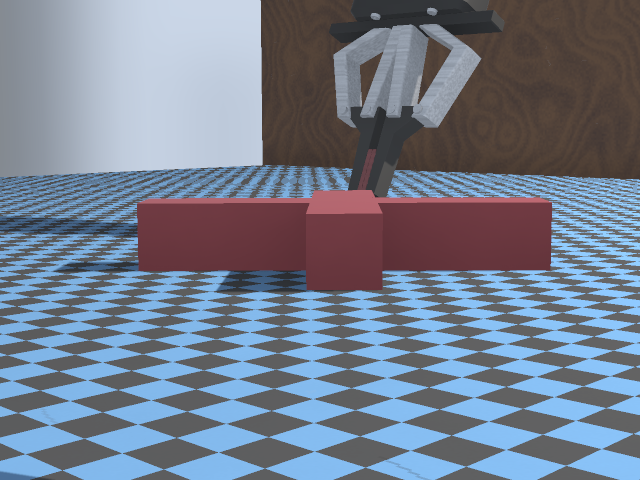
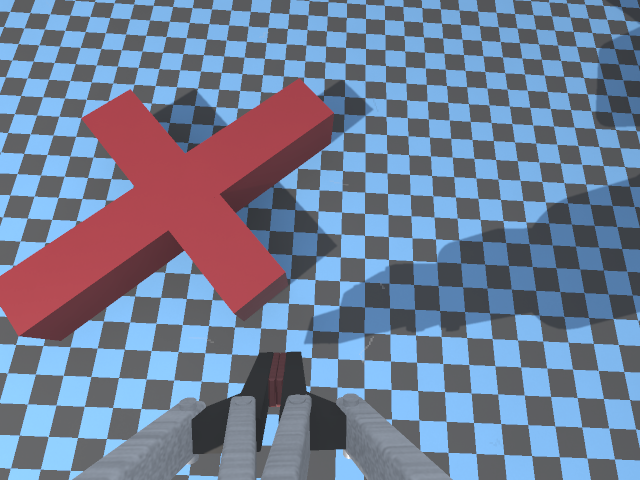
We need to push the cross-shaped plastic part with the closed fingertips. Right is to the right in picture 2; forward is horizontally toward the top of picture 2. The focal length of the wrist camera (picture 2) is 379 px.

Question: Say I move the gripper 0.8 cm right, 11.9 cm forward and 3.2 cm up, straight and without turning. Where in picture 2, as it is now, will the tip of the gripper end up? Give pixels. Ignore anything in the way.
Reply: (305, 57)

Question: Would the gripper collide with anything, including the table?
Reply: No
